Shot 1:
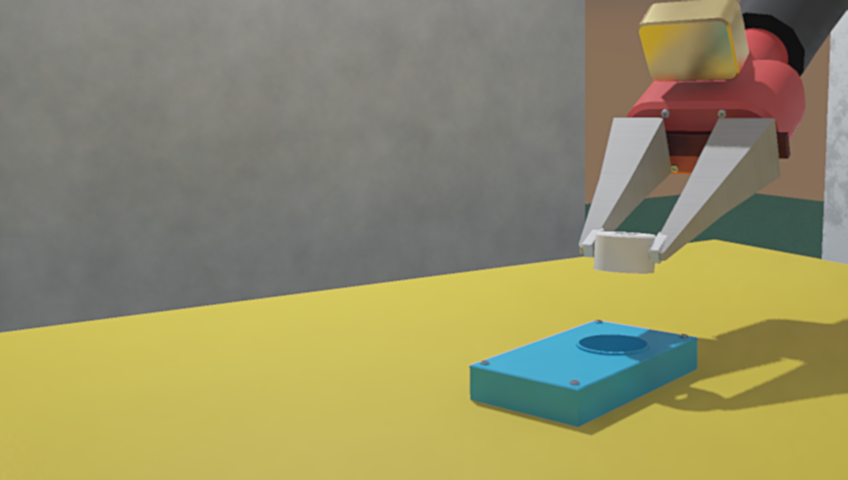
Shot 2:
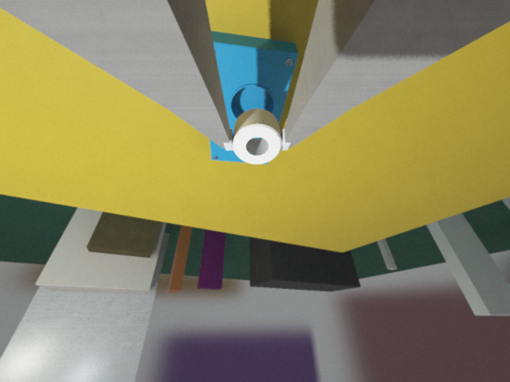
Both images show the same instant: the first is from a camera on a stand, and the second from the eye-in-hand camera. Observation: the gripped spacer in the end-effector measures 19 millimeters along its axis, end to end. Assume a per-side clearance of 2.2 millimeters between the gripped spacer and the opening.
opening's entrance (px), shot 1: (612, 342)
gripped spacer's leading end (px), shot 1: (623, 270)
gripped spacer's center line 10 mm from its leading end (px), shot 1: (625, 251)
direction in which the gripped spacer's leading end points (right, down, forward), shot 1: [-0.05, 1.00, 0.06]
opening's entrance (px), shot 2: (252, 107)
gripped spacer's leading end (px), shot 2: (256, 129)
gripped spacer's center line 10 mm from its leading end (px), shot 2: (256, 138)
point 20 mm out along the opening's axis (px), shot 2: (252, 122)
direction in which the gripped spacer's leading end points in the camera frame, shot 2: [-0.01, -0.75, 0.66]
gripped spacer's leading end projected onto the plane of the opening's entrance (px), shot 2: (255, 99)
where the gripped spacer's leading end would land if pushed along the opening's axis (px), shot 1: (623, 340)
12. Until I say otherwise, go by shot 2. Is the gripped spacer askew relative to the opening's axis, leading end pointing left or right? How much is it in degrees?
0 degrees
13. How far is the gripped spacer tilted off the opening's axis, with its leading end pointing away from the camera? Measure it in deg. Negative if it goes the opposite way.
7
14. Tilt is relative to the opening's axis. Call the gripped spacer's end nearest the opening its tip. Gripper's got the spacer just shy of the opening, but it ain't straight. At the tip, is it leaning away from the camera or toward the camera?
Away
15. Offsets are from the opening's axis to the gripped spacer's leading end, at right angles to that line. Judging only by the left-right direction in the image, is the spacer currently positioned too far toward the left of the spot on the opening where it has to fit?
No
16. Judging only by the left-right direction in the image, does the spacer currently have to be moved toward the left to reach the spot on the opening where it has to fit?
Yes
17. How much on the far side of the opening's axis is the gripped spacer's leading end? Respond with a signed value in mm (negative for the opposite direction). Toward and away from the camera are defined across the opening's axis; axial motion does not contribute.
-7
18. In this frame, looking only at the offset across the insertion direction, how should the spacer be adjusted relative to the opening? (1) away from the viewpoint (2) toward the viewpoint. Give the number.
1
